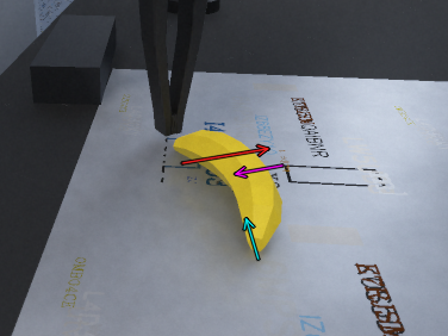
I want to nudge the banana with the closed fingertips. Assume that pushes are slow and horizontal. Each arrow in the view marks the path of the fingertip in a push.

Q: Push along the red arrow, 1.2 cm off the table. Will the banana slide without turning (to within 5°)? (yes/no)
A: no

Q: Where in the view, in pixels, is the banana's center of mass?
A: [236, 173]

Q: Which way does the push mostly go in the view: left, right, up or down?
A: right

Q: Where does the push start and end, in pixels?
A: From [182, 163] to [267, 148]
